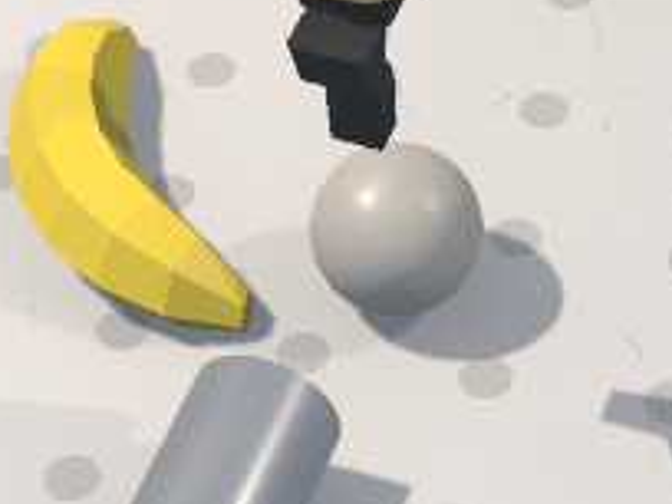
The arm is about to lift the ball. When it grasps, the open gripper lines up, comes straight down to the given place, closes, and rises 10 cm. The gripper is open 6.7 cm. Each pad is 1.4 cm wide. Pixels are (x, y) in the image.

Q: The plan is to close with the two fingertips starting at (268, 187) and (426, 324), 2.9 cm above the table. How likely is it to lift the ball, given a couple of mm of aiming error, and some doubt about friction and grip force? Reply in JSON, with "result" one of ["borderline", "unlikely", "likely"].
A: {"result": "borderline"}
